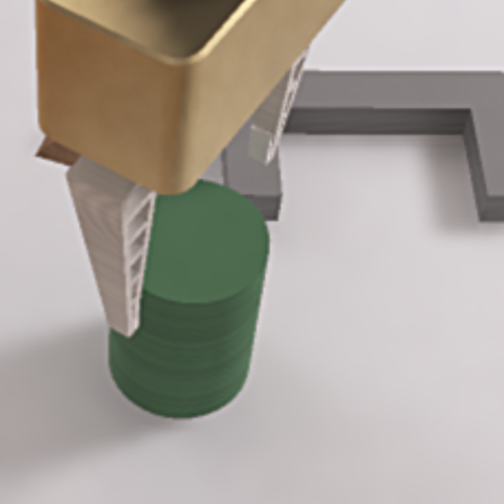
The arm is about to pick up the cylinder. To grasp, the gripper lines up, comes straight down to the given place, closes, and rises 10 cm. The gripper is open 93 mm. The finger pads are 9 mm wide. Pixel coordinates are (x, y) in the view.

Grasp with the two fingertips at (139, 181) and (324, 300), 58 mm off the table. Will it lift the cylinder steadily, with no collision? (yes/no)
no
